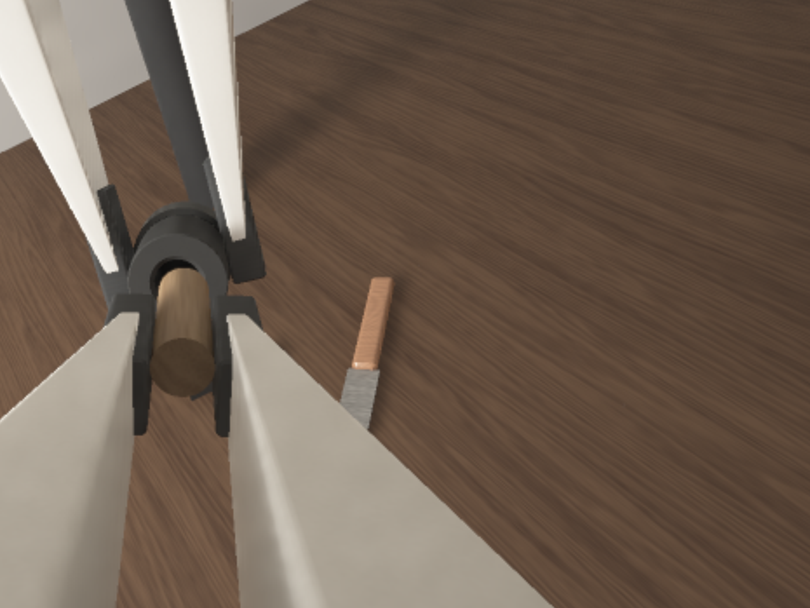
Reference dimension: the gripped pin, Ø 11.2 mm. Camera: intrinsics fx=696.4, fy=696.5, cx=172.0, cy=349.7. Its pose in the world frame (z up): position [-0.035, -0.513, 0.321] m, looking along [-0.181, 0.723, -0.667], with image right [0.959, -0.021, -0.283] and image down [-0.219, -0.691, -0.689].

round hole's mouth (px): (177, 283)
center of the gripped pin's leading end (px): (183, 292)
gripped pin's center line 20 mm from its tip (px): (183, 325)
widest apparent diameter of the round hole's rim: 47 px
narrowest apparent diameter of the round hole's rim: 45 px
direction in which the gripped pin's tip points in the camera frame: [0.02, -0.40, 0.91]
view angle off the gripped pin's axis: 19°

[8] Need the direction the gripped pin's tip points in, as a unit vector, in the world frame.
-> [-0.06, 0.94, -0.34]

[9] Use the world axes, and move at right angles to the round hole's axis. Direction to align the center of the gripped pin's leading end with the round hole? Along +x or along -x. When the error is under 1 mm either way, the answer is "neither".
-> -x

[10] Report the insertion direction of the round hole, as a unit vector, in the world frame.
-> [0.00, 0.93, -0.36]

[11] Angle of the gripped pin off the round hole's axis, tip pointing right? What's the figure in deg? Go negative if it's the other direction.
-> -3

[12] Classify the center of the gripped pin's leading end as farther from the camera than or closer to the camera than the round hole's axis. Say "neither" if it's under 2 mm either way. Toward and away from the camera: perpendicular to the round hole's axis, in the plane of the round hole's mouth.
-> closer

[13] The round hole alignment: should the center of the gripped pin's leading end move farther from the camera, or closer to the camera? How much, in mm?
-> 2.5 mm farther

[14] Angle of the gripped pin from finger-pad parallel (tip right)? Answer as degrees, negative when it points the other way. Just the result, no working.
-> 0
